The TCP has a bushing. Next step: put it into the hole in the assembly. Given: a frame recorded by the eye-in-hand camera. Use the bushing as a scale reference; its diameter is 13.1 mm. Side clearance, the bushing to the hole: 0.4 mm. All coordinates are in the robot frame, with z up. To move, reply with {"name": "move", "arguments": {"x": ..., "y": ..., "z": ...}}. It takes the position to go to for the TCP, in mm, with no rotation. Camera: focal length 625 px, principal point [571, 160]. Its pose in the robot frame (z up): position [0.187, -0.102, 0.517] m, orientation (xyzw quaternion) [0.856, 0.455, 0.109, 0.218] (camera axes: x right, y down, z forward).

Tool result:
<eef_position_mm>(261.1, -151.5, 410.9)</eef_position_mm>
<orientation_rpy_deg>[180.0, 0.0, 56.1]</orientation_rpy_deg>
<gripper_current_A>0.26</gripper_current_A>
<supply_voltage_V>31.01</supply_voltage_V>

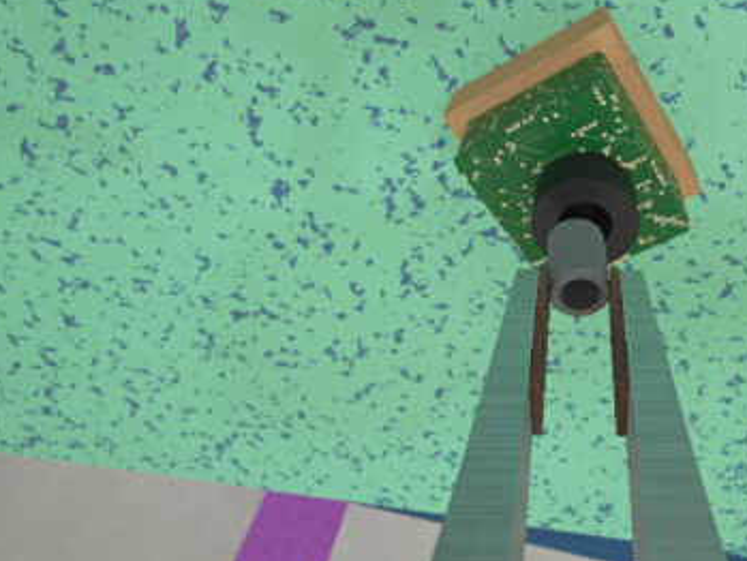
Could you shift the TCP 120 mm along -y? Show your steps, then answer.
Now at (261.1, -151.5, 410.9)
Move by (0.0, -120.0, 0.0)
x: 261.1 + 0.0 = 261.1
y: -151.5 - 120.0 = -271.5
z: 410.9 + 0.0 = 410.9
So: {"name": "move", "arguments": {"x": 261.1, "y": -271.5, "z": 410.9}}
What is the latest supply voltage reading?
31.01 V
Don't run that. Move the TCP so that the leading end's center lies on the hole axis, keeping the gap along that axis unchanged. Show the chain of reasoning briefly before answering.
Now at (261.1, -151.5, 410.9)
Move by (3.1, 0.8, 0.0)
x: 261.1 + 3.1 = 264.2
y: -151.5 + 0.8 = -150.7
z: 410.9 + 0.0 = 410.9
So: {"name": "move", "arguments": {"x": 264.2, "y": -150.7, "z": 410.9}}
